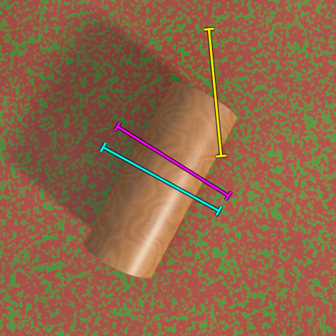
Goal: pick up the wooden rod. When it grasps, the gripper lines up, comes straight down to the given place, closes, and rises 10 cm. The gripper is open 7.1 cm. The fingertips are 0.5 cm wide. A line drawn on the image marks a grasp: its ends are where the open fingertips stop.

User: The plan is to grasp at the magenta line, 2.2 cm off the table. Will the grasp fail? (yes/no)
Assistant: no
